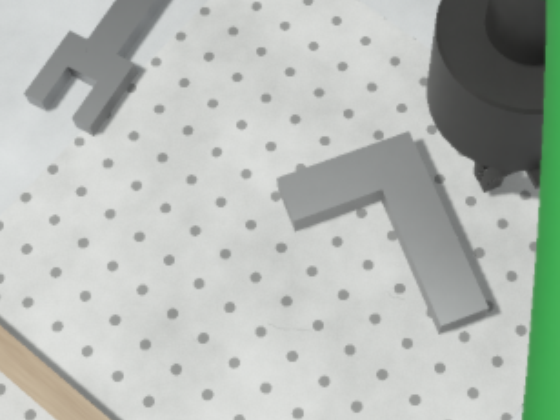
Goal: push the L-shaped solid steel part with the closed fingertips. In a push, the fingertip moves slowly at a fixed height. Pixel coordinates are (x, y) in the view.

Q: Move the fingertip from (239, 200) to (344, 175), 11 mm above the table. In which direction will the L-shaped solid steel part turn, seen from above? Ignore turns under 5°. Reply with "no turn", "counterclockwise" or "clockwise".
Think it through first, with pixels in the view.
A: In the view, it goes mostly right.
The center of mass is at (393, 217).
The push's line passes above the center of mass.
Pushing right, above the center of mass, turns it clockwise.
Answer: clockwise
